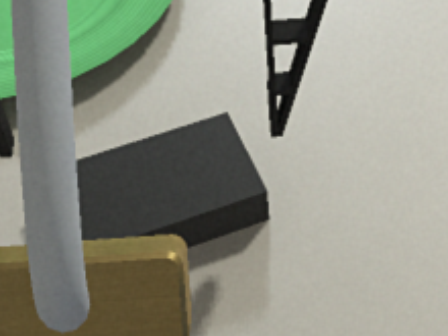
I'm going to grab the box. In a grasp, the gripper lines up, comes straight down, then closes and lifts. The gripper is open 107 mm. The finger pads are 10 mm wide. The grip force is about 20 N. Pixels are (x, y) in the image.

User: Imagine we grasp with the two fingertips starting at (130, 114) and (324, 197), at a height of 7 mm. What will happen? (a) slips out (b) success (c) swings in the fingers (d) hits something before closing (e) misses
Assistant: a
